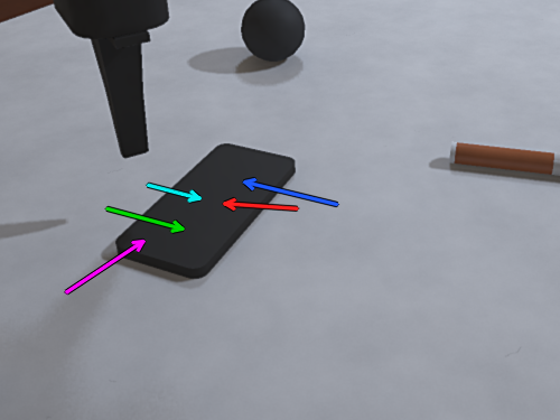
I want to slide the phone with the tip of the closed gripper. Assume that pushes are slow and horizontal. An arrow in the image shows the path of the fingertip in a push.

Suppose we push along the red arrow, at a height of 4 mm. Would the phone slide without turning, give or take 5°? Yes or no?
Yes
